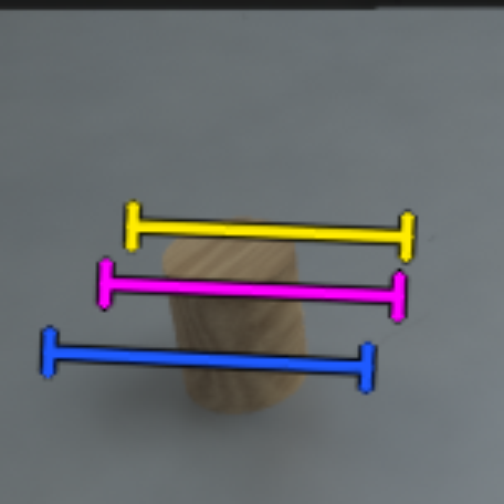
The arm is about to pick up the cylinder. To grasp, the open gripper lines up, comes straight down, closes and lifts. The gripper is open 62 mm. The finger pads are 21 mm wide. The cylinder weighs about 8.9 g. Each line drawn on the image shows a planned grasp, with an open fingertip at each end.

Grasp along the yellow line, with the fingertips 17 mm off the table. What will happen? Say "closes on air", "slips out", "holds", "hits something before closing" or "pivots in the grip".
closes on air
